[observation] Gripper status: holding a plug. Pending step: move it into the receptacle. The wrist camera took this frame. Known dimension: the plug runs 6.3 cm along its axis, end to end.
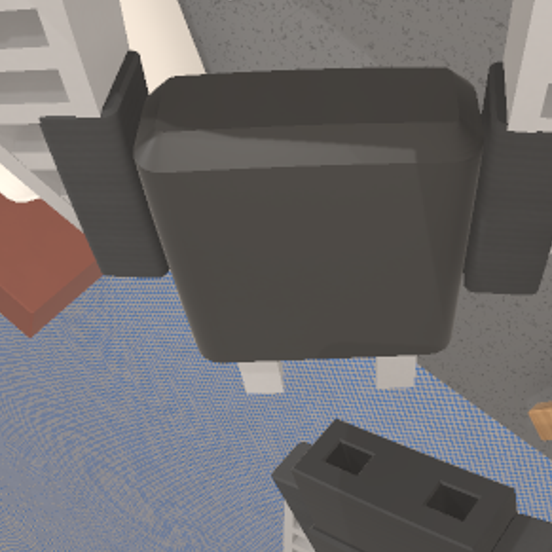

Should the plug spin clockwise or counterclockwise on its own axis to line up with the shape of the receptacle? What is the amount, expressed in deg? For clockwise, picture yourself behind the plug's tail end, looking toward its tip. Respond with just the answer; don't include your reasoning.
Clockwise, 36 degrees
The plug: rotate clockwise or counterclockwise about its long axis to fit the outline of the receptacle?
Clockwise
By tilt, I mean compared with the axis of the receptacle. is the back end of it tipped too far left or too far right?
right
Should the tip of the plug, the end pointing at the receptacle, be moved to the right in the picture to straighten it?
Yes
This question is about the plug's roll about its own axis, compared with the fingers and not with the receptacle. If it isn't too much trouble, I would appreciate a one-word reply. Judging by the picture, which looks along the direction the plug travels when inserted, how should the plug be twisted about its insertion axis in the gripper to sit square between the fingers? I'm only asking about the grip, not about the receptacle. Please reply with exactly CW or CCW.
CW
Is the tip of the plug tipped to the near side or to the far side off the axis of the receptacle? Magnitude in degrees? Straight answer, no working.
Far side, 20 degrees
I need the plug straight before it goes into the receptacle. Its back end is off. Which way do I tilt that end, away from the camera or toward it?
Away from the camera.
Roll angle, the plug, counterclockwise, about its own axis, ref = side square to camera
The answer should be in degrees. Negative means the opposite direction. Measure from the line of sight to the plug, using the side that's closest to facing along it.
-4
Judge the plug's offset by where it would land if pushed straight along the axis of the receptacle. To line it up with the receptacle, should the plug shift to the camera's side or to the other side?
the camera's side
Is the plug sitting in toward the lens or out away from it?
out
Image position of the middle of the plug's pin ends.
(330, 381)
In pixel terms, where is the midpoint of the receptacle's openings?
(397, 478)
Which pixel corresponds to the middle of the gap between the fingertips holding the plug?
(316, 252)
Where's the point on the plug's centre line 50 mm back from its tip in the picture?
(312, 179)
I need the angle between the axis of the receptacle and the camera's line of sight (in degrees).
39 degrees
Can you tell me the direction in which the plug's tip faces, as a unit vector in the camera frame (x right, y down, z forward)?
[-0.10, 0.54, 0.83]
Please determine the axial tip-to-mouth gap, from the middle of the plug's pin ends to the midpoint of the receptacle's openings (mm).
16.1 mm
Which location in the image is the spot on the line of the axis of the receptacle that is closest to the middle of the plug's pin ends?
(380, 417)
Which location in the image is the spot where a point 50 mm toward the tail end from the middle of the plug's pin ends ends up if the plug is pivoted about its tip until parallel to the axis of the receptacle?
(251, 114)
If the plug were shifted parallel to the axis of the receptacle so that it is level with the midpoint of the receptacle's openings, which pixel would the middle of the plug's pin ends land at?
(350, 443)
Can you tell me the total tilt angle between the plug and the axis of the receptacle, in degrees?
21 degrees
